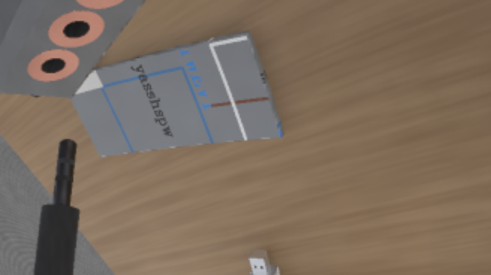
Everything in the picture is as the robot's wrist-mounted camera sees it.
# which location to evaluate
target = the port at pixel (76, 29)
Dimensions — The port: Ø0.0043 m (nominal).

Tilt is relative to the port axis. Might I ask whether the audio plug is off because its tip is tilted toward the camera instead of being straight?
Yes
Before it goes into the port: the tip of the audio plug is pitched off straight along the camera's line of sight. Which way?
Toward the lens
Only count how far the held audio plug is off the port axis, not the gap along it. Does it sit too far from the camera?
Yes.
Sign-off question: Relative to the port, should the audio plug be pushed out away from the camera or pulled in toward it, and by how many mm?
In toward the camera, 26.4 mm
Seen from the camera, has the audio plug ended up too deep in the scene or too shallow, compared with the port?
Too deep
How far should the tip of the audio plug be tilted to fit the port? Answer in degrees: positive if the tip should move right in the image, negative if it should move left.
-19°
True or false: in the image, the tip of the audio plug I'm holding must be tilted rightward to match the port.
False
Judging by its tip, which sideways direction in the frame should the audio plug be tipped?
Left
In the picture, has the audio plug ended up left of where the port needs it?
Yes
